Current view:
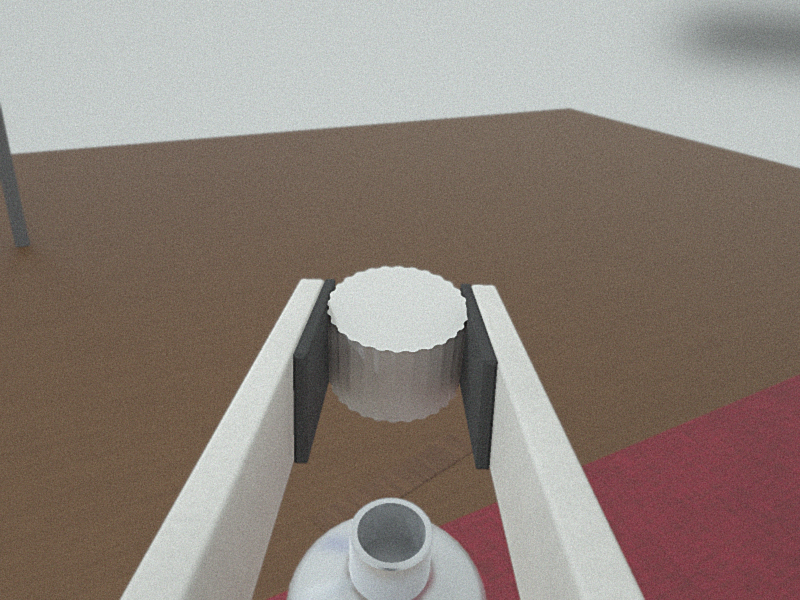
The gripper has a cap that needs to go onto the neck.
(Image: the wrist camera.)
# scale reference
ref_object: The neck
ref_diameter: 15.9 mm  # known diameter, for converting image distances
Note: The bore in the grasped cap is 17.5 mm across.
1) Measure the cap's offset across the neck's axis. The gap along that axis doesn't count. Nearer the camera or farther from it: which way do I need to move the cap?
Nearer the camera.
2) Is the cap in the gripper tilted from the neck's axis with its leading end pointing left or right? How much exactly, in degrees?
0.0°
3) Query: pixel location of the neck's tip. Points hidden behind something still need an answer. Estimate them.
(391, 531)
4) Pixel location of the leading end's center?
(394, 374)
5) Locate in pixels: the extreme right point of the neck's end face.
(433, 534)
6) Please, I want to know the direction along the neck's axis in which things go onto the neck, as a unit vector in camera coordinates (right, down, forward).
[-0.04, 0.80, 0.60]
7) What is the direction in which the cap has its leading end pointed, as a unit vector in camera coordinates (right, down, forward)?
[-0.04, 0.80, 0.60]
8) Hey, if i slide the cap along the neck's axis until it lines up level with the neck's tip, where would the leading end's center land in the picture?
(387, 505)
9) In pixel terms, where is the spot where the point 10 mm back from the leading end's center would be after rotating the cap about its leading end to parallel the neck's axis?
(396, 327)
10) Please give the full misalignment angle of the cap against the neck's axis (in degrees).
0.0°
